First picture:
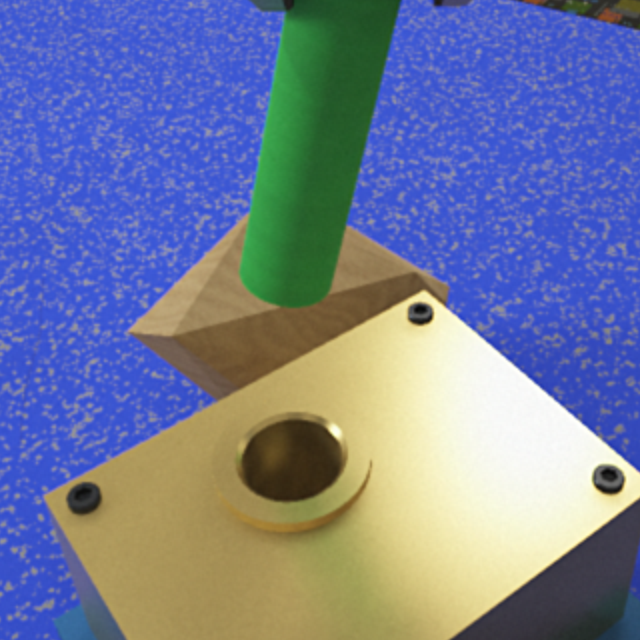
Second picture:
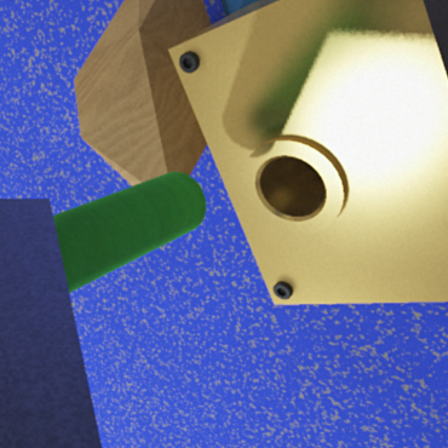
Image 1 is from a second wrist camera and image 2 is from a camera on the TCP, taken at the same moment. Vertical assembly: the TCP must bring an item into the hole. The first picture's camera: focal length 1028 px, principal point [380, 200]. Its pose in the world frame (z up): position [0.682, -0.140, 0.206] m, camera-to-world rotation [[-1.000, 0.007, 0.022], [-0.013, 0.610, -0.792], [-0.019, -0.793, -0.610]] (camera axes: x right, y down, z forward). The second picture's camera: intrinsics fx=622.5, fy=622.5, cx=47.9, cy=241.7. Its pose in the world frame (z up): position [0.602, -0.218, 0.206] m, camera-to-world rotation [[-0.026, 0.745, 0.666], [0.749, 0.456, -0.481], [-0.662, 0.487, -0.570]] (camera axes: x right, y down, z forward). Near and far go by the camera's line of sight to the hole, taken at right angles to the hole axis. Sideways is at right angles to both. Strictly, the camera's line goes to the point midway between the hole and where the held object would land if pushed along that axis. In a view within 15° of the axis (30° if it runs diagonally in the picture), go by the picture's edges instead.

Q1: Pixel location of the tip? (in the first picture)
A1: [286, 276]
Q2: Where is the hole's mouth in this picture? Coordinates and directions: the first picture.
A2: [291, 455]
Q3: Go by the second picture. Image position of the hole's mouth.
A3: [289, 189]
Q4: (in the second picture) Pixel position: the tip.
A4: [178, 202]
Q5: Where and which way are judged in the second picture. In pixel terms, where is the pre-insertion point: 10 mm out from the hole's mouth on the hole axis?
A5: [272, 205]
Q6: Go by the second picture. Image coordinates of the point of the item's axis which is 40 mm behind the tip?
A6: [81, 244]
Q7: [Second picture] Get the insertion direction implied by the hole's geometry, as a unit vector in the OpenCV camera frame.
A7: [0.66, -0.49, 0.57]
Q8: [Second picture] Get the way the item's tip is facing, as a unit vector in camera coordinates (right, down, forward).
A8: [0.68, -0.28, 0.68]
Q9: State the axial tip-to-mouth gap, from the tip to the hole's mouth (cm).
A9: 2.51 cm
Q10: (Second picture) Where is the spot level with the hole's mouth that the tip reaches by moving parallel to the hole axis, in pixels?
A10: [225, 163]
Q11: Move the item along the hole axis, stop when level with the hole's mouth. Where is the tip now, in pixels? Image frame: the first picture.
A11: [295, 373]
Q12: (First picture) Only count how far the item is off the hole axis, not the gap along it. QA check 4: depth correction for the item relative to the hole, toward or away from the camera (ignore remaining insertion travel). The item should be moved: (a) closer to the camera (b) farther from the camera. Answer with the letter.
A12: a
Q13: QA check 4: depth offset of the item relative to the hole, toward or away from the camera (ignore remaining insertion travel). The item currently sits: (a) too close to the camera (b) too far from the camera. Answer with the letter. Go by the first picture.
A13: b
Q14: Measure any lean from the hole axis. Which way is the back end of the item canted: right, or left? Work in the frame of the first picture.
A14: It's canted right.
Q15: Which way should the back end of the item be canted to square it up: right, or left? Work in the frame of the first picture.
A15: It should be canted left.
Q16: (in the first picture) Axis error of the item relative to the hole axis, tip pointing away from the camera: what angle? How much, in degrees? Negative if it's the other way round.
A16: -1.0
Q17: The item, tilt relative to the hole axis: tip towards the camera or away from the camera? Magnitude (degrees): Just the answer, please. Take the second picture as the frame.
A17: away, 10.7 deg
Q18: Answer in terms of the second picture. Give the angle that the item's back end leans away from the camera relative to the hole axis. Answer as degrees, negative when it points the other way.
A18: -10.7
